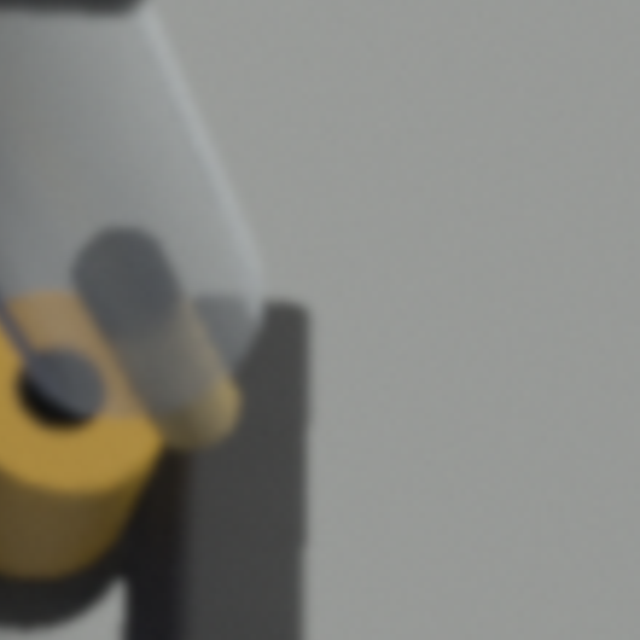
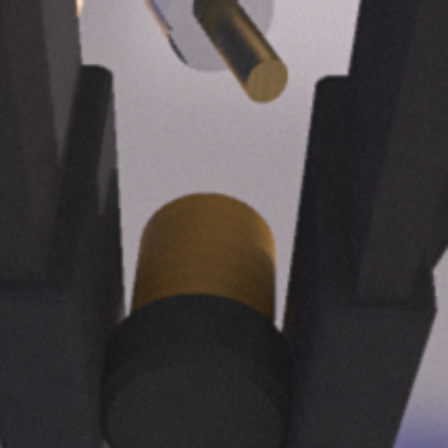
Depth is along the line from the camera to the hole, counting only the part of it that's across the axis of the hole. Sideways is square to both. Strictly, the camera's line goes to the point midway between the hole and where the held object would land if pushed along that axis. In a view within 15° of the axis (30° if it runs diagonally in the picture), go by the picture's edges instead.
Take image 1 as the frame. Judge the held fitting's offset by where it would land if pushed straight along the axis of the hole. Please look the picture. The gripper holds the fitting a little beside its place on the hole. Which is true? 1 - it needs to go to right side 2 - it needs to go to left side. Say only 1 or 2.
2

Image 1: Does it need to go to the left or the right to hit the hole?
left

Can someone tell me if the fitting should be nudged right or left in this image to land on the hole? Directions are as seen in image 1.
It should be nudged left.

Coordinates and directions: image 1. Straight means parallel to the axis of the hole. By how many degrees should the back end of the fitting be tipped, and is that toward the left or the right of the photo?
19.4°, toward the right.

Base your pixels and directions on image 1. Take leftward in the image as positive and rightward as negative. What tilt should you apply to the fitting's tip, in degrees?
19.4°

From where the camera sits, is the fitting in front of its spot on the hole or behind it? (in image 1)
in front

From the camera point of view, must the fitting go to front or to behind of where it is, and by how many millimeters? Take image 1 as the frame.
To behind, 5.6 mm
